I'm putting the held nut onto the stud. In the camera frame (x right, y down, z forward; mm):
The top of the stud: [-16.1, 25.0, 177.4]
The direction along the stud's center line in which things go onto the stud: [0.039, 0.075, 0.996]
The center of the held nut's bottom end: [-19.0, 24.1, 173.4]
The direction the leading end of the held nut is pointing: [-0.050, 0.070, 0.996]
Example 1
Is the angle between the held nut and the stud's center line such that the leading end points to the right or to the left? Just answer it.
left
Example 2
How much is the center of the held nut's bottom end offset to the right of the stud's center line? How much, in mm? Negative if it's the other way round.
-2.8
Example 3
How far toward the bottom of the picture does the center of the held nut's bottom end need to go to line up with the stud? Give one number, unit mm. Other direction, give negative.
0.6
